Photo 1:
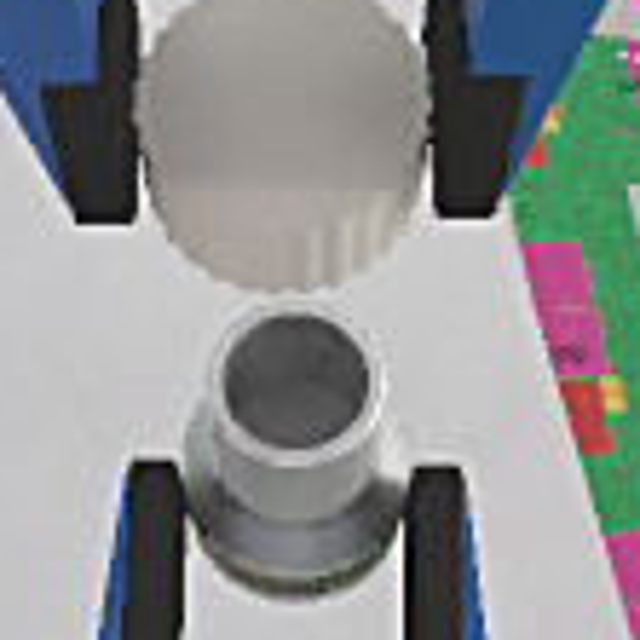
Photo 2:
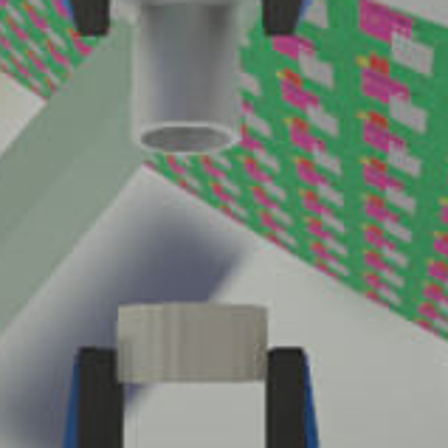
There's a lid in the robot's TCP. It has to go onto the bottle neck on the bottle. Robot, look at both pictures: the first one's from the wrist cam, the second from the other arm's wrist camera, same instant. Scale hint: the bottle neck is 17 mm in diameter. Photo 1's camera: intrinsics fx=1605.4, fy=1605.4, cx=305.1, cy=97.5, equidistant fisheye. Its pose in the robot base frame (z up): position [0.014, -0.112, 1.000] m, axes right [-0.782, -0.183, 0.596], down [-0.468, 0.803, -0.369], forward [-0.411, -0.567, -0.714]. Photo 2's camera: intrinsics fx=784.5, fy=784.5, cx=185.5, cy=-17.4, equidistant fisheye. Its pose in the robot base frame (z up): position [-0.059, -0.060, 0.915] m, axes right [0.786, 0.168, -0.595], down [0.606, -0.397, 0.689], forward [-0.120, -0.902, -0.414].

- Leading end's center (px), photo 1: (284, 168)
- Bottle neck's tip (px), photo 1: (295, 380)
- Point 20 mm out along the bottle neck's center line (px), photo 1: (294, 296)
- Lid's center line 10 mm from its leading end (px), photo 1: (282, 107)
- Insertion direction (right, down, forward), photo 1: [0.00, 0.51, 0.86]
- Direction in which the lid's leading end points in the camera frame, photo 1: [0.00, 0.51, 0.86]
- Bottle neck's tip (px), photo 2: (185, 140)
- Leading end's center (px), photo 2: (192, 309)
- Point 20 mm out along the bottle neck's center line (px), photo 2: (185, 269)
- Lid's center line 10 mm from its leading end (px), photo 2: (192, 372)
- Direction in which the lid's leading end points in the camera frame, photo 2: [0.00, -0.88, 0.47]
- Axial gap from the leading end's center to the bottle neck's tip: 25.1 mm
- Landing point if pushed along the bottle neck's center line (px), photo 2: (192, 156)
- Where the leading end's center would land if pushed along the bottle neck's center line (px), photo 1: (286, 290)

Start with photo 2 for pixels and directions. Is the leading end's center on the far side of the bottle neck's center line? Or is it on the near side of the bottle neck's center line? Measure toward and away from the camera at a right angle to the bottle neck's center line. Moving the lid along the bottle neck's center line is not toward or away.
Far side

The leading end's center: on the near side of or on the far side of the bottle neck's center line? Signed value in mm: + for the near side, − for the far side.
-9.3

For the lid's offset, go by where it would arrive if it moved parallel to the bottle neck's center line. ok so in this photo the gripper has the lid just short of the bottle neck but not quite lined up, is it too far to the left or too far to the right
too far to the right

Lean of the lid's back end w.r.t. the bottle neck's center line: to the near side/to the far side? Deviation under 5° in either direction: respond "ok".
ok

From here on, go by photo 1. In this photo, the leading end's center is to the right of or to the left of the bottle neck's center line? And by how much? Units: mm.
0.7 mm left

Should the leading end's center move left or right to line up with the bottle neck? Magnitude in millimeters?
0.7 mm right

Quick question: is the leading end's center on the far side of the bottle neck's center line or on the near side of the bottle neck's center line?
Far side

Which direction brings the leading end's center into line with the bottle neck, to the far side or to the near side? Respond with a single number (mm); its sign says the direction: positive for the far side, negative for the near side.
-9.3
